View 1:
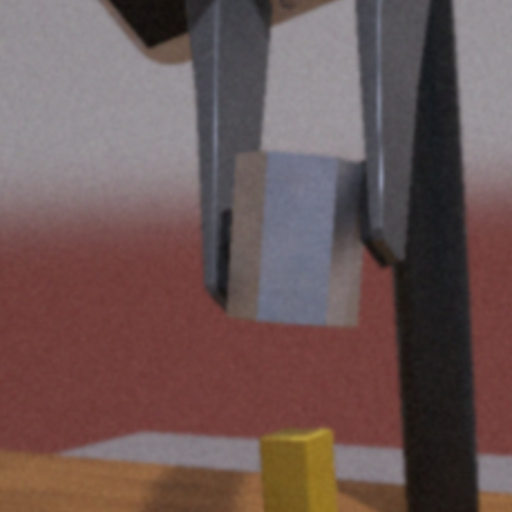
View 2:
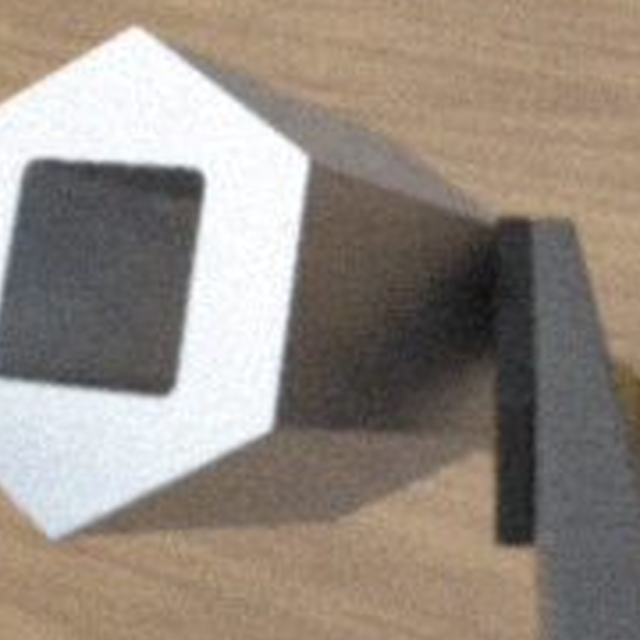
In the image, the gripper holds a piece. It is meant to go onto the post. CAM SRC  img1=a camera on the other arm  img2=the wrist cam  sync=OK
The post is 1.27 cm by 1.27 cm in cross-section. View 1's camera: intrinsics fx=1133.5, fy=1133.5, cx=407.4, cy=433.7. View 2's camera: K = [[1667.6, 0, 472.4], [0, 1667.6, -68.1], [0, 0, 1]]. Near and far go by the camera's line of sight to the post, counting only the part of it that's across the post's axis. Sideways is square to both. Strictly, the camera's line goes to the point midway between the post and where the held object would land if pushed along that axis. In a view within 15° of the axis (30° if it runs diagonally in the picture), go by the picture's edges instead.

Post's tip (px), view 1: (295,434)
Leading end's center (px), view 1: (292,322)
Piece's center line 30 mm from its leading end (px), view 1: (301,186)
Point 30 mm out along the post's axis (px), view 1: (286,301)
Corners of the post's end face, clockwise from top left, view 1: (257,438), (286,428), (333,430), (306,440)
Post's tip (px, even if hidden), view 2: (456,350)
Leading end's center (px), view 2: (361,321)
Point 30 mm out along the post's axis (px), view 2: (345,287)
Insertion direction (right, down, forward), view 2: [0.27, 0.38, 0.89]
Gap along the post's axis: 25 mm
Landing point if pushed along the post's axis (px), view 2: (453,369)
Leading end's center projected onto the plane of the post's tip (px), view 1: (299,432)
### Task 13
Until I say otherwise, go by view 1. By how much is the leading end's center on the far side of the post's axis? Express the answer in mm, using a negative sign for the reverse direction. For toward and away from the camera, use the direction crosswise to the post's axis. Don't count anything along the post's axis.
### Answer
1
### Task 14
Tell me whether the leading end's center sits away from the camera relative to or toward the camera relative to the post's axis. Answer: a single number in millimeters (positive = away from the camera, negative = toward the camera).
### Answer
1
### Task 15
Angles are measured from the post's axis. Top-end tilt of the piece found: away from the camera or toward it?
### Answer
The top end is tilted 2° away from the camera.
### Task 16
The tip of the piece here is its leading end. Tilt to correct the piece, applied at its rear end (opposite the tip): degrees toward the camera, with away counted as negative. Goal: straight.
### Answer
2°
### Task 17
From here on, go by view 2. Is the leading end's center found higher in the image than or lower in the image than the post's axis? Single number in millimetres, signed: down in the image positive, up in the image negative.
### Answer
2
